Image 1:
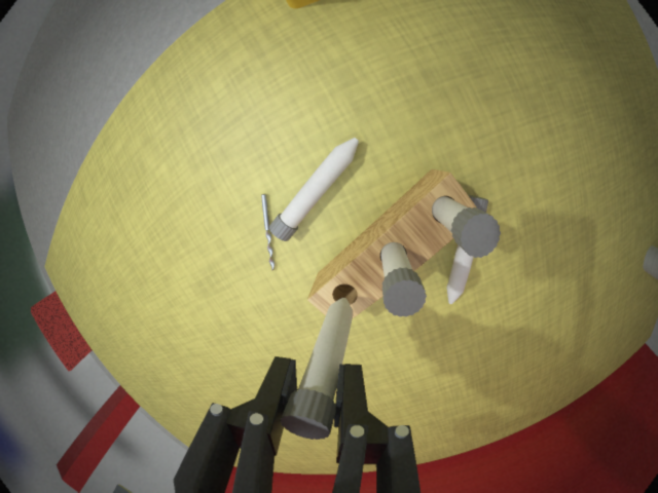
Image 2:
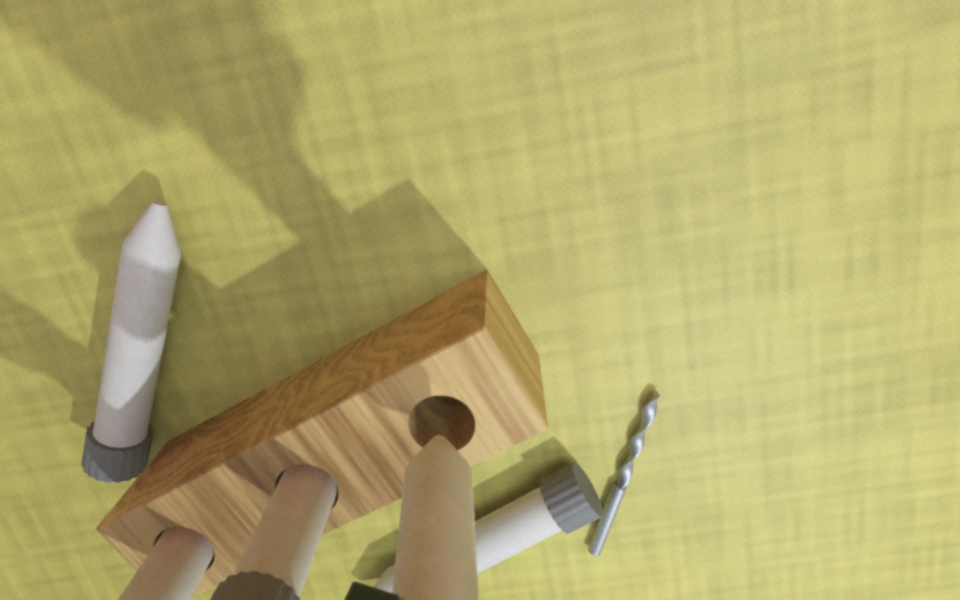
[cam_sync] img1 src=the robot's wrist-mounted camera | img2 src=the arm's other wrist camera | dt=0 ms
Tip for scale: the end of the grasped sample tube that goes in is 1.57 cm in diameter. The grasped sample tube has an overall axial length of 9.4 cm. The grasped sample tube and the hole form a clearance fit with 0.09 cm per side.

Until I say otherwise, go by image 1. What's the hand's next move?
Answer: Tilt the grasped sample tube's back end 3.9° to the right, pivoting on its tip. Then slide it straight in.
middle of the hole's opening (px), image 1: (344,295)
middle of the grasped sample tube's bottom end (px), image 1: (344,300)
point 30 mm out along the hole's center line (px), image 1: (340,321)
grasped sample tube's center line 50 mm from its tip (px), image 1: (328,353)
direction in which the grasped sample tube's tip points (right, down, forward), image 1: [0.21, -0.36, 0.91]
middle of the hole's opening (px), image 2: (441,424)
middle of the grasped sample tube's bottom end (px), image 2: (439,441)
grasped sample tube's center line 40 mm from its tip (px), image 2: (436,560)
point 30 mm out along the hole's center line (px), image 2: (430,499)
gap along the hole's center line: 7.2 mm
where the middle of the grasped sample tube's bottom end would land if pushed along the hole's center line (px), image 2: (441,426)
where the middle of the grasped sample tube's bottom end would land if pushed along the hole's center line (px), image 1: (344,294)
